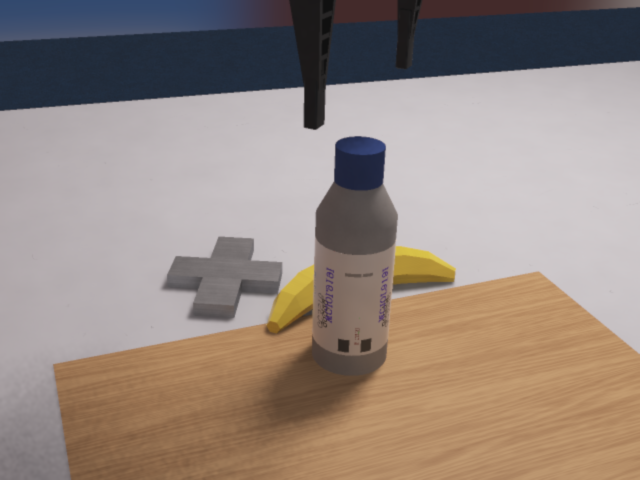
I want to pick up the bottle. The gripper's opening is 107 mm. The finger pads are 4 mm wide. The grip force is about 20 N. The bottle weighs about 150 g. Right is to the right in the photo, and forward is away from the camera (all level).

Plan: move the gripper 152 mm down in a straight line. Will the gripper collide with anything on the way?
Yes
